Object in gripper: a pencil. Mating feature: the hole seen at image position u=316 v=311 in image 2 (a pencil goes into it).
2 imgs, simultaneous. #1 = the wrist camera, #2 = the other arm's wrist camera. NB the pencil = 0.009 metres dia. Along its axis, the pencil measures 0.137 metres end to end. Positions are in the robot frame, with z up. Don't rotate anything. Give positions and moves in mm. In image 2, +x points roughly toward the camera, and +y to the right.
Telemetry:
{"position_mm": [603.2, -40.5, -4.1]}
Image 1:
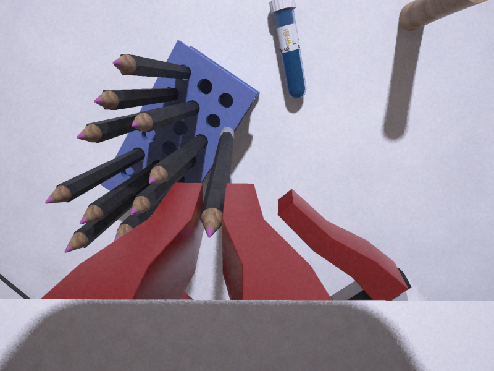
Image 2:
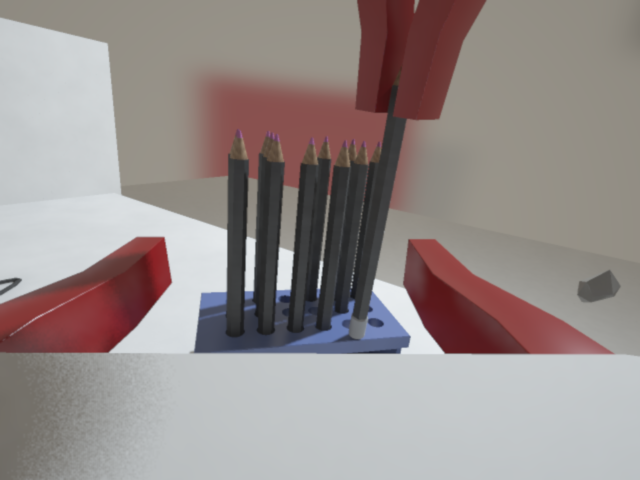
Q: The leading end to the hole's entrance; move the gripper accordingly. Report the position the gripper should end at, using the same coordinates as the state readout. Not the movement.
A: [580.4, -63.8, -5.7]

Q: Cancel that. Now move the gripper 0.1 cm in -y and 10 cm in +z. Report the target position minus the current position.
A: [0.0, -1.0, 100.0]
